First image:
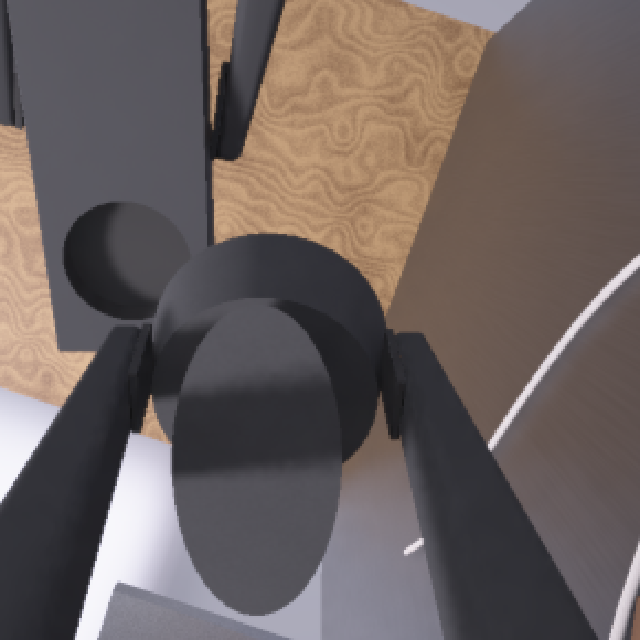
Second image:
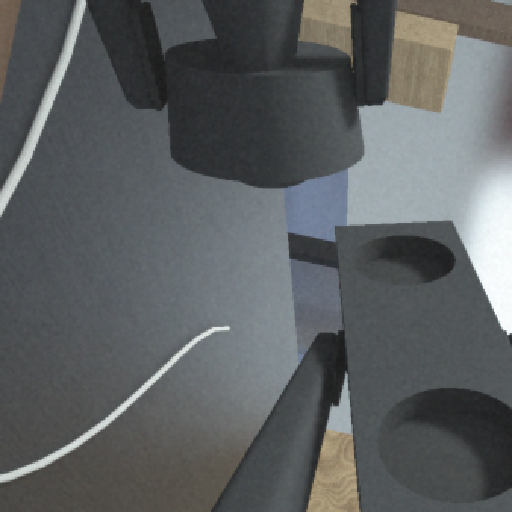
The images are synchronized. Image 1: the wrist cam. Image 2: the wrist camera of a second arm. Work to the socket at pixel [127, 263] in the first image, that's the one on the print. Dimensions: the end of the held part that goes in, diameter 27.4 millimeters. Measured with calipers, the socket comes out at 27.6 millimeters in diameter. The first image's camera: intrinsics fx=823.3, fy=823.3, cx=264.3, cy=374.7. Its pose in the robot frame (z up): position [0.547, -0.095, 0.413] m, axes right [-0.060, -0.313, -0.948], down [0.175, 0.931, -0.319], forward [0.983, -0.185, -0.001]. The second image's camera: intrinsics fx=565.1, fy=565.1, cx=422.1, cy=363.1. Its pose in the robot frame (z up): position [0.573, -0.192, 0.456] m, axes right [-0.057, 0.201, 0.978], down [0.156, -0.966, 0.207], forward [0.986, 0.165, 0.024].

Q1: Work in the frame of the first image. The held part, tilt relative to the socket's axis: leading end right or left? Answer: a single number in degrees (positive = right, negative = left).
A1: 2

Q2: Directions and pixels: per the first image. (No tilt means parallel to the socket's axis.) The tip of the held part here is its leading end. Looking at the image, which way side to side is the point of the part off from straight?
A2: Right

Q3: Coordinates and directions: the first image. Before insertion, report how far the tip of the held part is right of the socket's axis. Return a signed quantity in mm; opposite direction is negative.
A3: 31

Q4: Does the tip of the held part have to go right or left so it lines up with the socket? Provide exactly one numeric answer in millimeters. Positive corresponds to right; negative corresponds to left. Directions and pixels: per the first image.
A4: -31
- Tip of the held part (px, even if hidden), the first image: x=271, y=325
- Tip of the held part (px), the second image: x=273, y=175
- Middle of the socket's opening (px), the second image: x=404, y=258
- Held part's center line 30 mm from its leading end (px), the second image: x=258, y=31
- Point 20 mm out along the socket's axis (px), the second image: x=404, y=185
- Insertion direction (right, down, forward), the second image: [-0.02, 0.78, 0.63]
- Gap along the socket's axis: 23 mm
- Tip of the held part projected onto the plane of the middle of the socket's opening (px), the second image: x=285, y=260
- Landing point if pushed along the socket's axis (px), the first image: x=272, y=275
